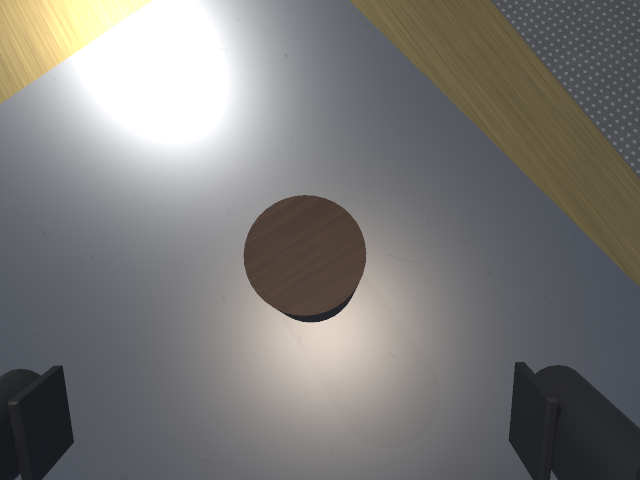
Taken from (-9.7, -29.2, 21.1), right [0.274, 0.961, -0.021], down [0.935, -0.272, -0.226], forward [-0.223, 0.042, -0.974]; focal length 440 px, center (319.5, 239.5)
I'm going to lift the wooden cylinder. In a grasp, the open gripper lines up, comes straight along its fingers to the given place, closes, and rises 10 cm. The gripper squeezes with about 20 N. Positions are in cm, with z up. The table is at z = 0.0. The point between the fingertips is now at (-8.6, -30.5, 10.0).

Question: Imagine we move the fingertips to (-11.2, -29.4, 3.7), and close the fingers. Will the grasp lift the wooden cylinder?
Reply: Yes
